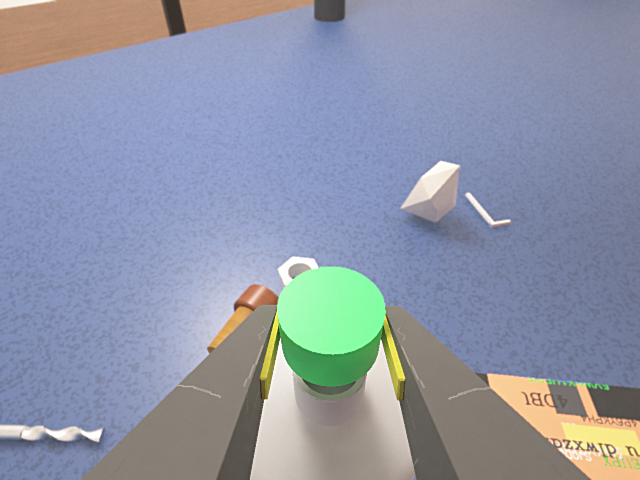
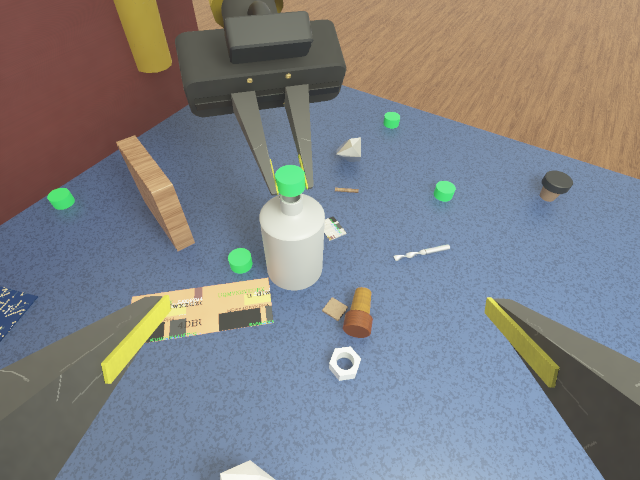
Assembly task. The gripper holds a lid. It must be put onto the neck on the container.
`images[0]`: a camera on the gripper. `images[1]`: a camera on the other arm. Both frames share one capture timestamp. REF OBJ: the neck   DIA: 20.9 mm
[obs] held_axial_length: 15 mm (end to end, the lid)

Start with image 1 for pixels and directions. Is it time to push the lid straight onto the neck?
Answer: Yes. It's lined up and straight, so guide it straight on.
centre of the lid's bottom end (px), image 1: x=330, y=341
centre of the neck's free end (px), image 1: x=329, y=365
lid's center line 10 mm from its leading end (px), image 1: x=330, y=317
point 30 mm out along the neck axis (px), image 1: x=331, y=296
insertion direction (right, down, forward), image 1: [0.00, 0.72, 0.69]
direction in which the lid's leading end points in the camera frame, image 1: [0.00, 0.72, 0.69]
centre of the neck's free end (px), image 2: x=291, y=196
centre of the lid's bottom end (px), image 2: x=290, y=187
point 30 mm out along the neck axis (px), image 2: x=289, y=170
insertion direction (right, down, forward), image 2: [-0.02, 0.63, 0.77]
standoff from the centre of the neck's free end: 11 mm
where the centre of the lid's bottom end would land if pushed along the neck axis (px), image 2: x=291, y=196
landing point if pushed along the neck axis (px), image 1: x=329, y=363
